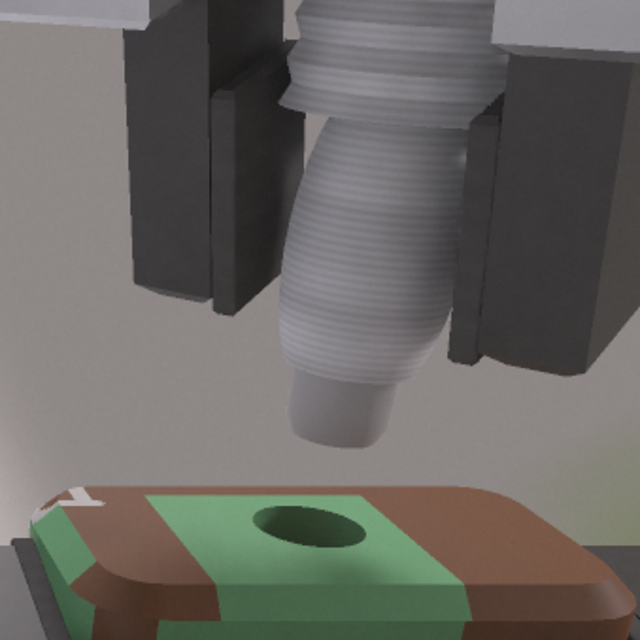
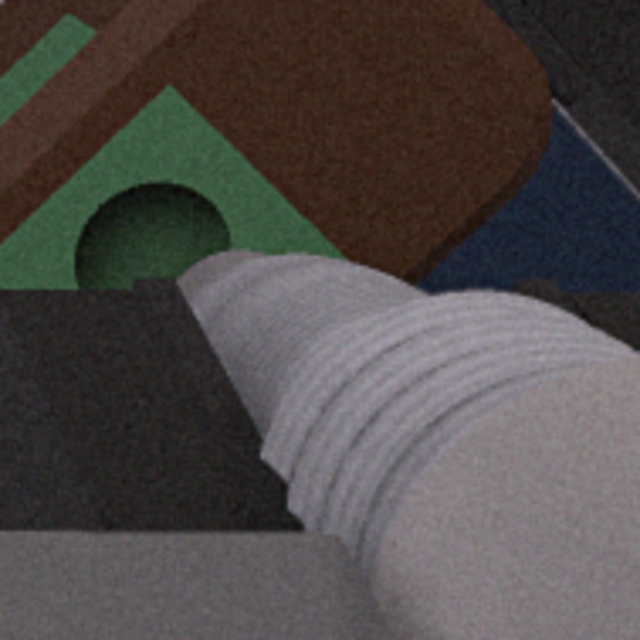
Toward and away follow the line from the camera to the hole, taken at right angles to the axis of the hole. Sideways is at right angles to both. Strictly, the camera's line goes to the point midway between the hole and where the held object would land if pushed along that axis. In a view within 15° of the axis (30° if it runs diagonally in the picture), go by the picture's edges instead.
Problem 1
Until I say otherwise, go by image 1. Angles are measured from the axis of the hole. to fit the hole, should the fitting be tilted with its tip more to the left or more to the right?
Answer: right
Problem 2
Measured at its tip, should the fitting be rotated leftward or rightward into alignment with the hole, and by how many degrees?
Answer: Rightward, 1.6°
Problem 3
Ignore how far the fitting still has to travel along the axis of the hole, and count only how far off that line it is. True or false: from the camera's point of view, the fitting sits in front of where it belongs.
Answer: True
